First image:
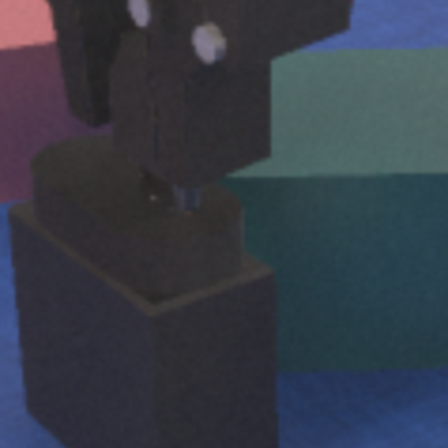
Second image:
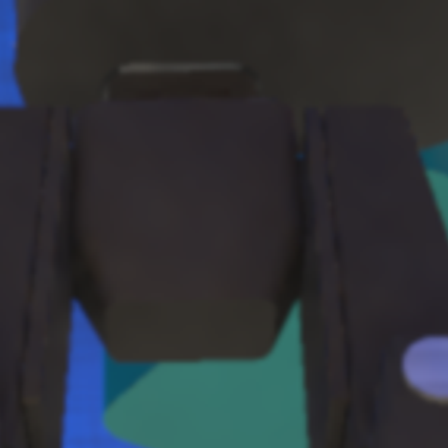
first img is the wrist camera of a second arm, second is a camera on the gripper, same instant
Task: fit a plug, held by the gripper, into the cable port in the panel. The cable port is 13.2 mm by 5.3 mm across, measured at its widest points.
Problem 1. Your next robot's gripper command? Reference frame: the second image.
It's lined up and straight, so slide it straight in.
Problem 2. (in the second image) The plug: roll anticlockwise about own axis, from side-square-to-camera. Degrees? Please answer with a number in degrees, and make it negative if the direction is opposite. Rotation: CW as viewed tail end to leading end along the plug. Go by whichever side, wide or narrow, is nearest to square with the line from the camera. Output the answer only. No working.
-2
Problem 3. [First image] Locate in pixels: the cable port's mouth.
[171, 197]
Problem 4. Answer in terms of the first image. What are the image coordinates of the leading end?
[170, 196]
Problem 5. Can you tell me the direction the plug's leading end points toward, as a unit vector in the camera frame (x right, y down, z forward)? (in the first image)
[0.02, 0.94, 0.35]
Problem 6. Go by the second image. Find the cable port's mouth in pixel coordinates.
[180, 88]
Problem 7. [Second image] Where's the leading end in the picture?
[181, 88]
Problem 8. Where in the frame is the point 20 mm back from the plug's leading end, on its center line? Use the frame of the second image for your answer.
[188, 281]
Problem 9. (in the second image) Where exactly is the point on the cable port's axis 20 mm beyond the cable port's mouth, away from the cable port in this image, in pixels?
[187, 281]
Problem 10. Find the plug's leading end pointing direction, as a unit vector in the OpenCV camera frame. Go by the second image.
[-0.02, -0.74, 0.67]
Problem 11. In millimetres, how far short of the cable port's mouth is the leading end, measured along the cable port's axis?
0.2 mm
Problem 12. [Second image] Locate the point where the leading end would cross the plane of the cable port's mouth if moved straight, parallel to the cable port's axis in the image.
[181, 87]
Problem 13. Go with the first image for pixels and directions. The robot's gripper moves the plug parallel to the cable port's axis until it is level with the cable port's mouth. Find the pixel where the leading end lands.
[170, 197]
